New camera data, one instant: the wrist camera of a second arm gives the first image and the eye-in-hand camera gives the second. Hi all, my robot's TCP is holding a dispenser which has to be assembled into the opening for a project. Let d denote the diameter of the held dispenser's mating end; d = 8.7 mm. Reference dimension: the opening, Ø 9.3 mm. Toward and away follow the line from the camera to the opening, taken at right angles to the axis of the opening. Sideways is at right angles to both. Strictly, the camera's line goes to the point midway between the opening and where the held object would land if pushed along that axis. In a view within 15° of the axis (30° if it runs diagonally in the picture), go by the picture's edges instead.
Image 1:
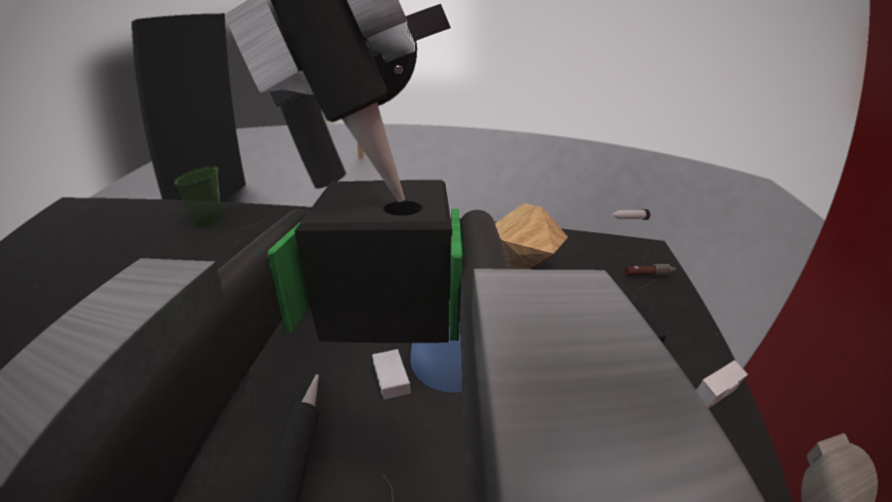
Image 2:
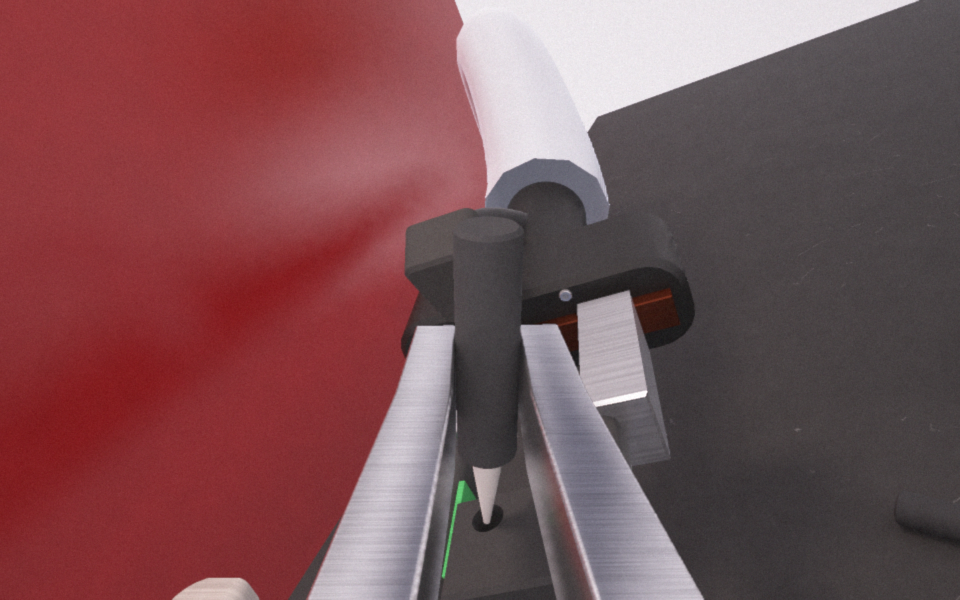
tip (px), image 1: [401, 200]
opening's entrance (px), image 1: [402, 207]
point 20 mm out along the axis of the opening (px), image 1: [401, 123]
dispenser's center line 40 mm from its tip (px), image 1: [329, 44]
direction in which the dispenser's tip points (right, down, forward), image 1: [0.36, 0.79, 0.50]
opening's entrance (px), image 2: [487, 518]
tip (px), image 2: [486, 521]
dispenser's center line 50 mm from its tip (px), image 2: [487, 362]
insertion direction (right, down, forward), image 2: [0.38, 0.84, 0.38]
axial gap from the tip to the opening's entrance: 1.1 mm
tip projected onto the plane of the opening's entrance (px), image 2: [488, 524]
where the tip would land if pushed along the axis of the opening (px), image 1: [401, 204]
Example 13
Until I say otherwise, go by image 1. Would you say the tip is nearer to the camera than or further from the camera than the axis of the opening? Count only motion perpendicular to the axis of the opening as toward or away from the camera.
further
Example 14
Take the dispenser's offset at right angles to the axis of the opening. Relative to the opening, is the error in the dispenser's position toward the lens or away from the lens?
Away from the lens
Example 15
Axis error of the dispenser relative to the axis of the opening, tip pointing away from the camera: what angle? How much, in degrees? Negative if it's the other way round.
0
